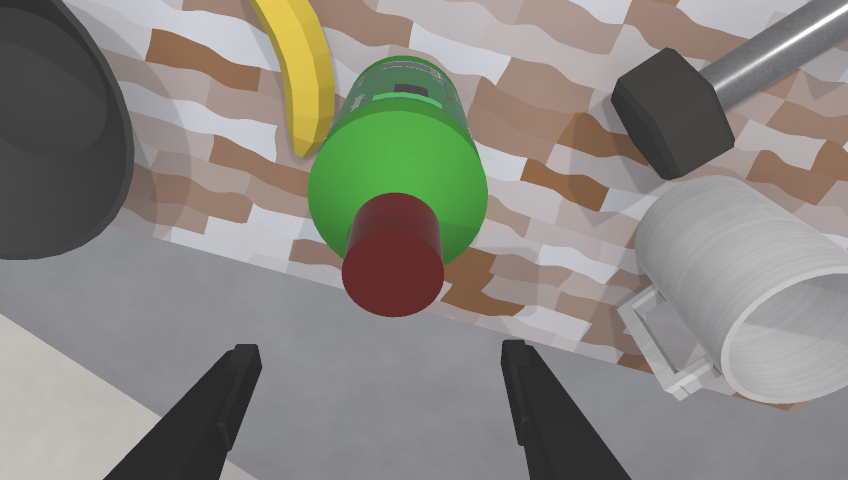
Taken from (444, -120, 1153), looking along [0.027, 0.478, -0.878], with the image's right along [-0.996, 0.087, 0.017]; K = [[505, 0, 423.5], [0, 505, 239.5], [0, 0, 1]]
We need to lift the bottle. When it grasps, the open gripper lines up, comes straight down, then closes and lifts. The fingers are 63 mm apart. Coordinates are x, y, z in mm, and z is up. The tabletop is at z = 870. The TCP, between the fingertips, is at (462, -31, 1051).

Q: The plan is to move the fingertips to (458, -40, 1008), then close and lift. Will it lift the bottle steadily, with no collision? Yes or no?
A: Yes
